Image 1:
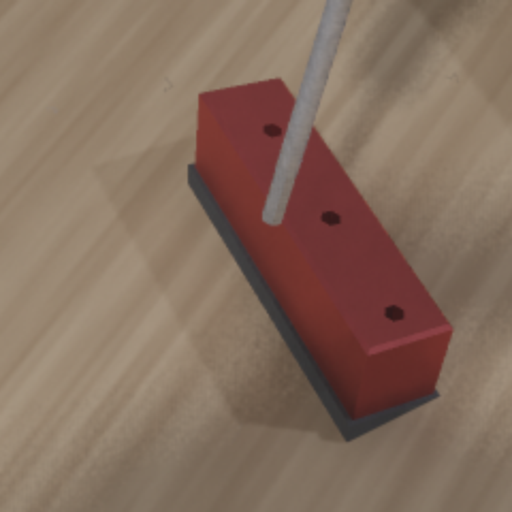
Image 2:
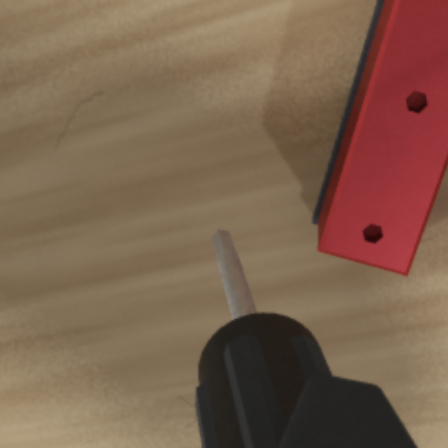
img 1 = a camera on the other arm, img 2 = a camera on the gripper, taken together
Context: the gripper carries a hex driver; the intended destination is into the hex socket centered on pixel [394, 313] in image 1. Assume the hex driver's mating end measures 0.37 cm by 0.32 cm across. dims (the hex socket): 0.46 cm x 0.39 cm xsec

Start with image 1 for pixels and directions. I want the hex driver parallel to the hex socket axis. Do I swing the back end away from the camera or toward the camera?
toward
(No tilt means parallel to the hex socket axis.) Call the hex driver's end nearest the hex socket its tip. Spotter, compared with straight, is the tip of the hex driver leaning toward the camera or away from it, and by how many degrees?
Toward the camera, 8°
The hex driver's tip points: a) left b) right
a
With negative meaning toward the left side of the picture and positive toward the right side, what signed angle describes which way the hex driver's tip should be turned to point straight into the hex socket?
+8°
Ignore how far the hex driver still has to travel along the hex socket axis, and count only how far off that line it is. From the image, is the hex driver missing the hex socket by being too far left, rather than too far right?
Yes
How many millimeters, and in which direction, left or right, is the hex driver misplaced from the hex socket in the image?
25.3 mm, left
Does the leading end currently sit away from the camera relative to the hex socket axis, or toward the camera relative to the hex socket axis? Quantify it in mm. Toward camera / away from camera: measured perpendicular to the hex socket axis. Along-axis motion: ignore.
15.4 mm toward
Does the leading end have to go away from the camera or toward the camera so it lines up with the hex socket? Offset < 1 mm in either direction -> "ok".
away
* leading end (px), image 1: [271, 219]
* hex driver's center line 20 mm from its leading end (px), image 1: [302, 121]
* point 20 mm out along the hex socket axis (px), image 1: [412, 242]
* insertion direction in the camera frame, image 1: [-0.21, 0.54, 0.82]
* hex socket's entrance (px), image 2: [372, 233]
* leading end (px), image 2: [221, 238]
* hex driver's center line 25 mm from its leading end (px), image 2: [238, 293]
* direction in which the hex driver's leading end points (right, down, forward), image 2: [-0.17, -0.48, 0.86]
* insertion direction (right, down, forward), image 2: [0.03, -0.47, 0.88]
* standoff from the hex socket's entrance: 32.9 mm
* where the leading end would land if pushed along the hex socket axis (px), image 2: [237, 185]
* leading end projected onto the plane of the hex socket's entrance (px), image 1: [255, 344]
